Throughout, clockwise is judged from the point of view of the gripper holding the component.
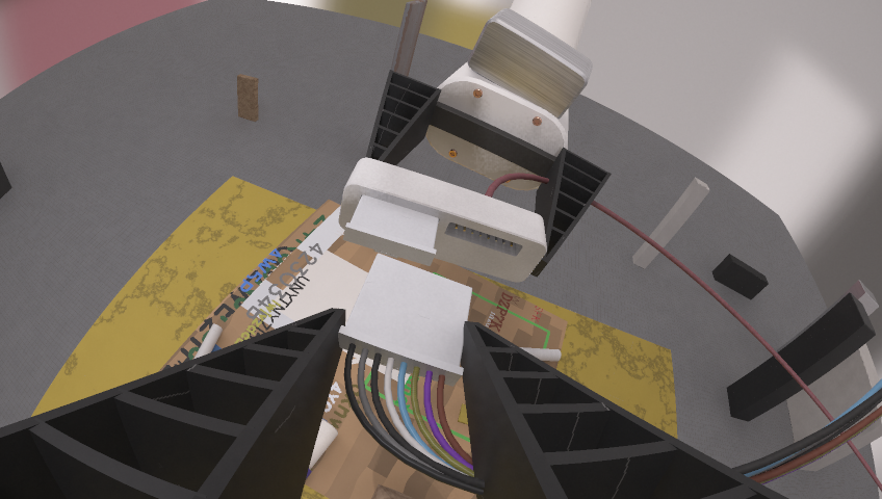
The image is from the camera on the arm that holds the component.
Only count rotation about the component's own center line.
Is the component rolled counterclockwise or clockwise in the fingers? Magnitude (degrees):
11 deg clockwise

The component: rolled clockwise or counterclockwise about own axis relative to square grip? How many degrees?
11 deg clockwise
